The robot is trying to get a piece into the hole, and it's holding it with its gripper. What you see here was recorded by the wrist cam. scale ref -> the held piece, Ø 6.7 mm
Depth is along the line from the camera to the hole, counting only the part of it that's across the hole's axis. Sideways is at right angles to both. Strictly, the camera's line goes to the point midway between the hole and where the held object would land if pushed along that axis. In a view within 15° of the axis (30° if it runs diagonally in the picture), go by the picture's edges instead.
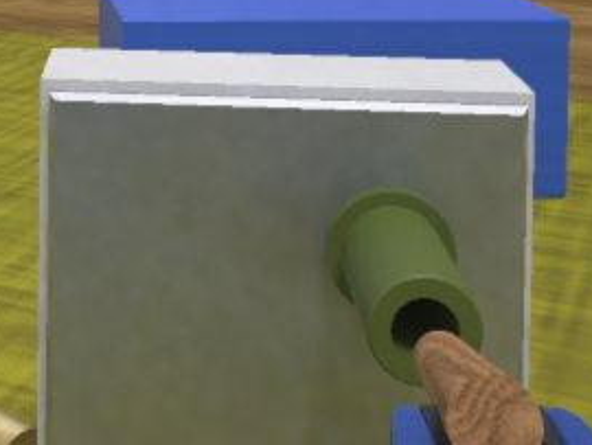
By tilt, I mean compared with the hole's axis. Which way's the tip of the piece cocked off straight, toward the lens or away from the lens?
Away

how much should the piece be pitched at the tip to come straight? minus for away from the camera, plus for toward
+21.6°

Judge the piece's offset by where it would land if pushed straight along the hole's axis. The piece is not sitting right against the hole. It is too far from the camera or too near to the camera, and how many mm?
Too near to the camera, by 1 mm.
